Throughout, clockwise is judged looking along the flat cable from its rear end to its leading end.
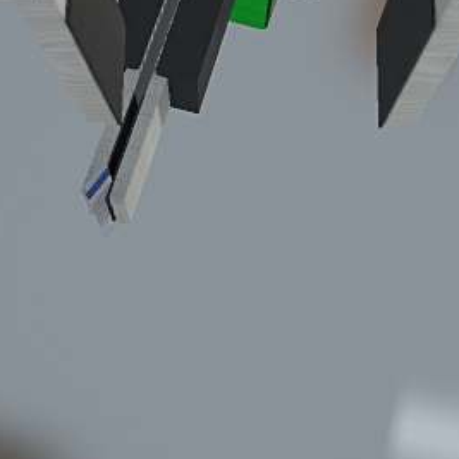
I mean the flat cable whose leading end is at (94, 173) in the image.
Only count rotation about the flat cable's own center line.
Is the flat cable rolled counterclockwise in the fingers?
Yes
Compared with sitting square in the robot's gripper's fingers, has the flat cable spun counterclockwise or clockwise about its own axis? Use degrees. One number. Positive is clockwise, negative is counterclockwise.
-18.4
